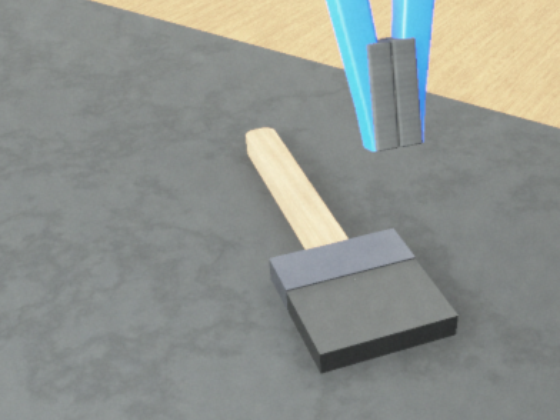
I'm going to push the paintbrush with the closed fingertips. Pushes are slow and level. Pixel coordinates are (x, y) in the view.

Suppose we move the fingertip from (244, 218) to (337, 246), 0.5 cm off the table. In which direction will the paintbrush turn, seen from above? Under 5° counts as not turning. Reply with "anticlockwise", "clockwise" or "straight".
clockwise
